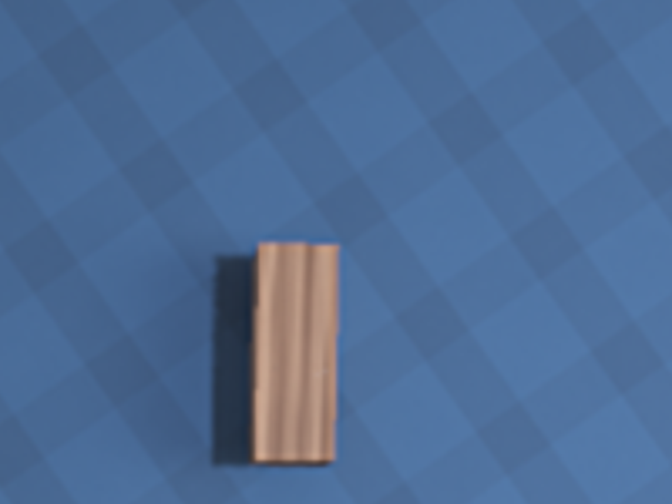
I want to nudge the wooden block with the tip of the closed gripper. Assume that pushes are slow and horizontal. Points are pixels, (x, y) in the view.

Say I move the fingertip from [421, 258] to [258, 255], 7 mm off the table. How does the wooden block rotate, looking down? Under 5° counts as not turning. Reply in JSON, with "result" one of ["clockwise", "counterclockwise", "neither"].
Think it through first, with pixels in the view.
In the view, it goes mostly left.
The center of mass is at [292, 357].
The push's line passes above the center of mass.
Pushing left, above the center of mass, turns it counterclockwise.
Answer: {"result": "counterclockwise"}
